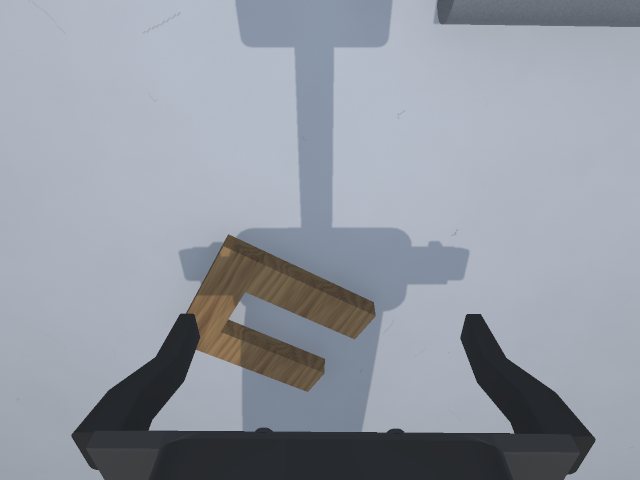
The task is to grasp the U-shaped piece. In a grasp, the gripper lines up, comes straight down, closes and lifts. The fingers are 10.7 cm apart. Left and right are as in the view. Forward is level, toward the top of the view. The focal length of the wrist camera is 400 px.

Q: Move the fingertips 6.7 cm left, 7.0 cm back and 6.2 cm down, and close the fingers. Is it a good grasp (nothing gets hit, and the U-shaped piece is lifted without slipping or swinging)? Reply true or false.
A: true

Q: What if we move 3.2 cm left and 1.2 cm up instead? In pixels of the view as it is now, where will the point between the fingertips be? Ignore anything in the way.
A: [245, 347]

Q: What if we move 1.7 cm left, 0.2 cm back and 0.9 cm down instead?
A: [289, 314]

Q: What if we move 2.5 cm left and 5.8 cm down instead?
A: [281, 246]
